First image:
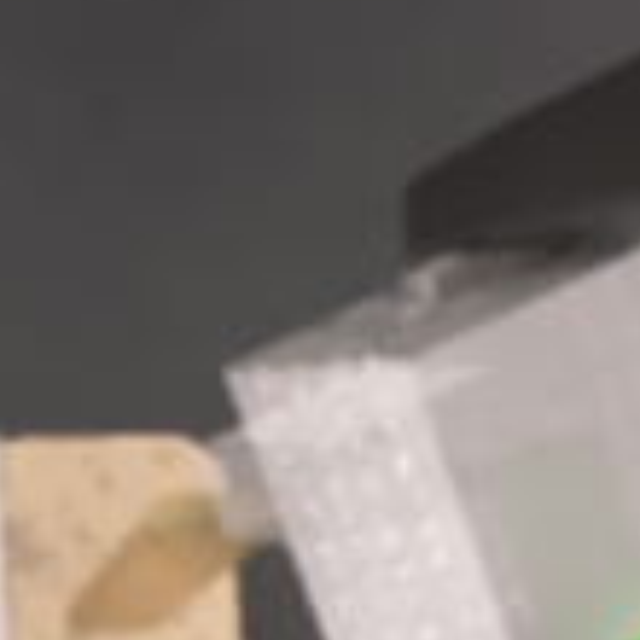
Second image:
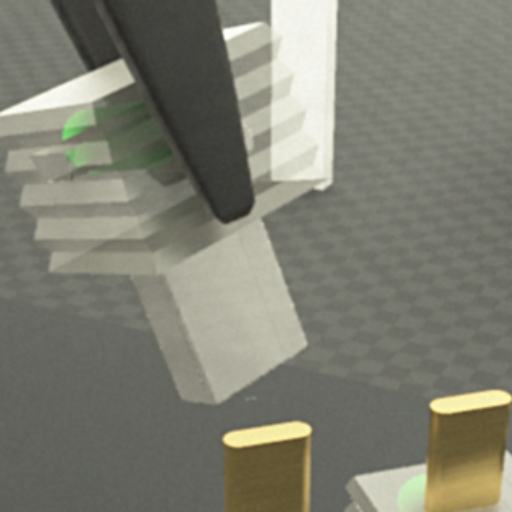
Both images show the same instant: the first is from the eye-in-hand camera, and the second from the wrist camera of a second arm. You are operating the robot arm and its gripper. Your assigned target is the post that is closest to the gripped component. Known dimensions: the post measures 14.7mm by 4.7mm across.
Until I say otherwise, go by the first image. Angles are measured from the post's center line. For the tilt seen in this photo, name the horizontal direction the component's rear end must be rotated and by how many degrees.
Left, 17.2°
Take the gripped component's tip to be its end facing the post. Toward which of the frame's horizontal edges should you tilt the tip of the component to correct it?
Toward the bottom edge
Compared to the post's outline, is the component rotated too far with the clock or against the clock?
against
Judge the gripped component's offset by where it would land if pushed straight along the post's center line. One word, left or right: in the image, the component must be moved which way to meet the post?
left
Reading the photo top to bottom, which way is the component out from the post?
Toward the top
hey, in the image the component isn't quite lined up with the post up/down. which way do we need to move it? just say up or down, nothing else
down
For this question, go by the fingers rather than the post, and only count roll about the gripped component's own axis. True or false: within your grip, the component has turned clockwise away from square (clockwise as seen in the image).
False
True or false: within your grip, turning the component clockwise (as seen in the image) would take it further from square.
False
